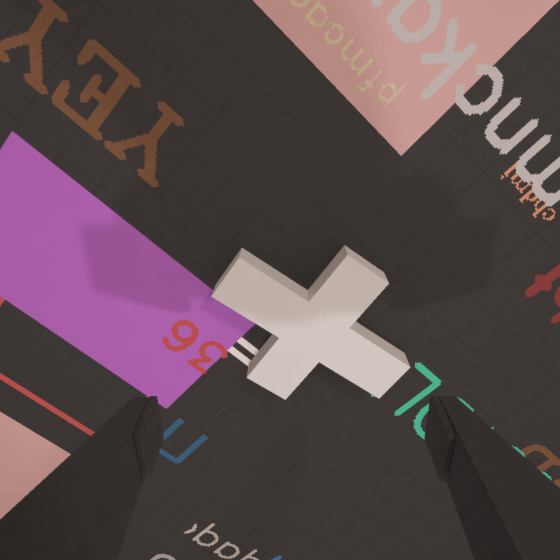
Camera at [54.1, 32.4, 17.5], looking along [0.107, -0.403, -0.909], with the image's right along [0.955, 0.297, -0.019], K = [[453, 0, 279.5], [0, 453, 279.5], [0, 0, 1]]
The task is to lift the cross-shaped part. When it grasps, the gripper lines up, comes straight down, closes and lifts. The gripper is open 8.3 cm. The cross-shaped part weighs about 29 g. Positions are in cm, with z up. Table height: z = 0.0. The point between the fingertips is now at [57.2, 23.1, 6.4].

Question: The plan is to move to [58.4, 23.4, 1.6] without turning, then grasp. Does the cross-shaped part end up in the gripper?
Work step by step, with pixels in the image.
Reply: Open fingertips: [219, 339] and [422, 338]
Their height above the table: 1.6 cm
Way in: clear.
Between the pads: nothing. They close 0.5 cm short of it.
Answer: No

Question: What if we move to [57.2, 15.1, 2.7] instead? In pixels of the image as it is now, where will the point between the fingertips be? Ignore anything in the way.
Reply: [238, 492]

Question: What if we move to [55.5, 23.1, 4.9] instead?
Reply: [244, 373]

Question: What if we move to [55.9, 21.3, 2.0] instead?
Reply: [249, 369]

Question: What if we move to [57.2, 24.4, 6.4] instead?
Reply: [304, 384]

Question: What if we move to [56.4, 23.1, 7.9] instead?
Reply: [266, 448]

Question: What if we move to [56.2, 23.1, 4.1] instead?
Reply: [266, 364]
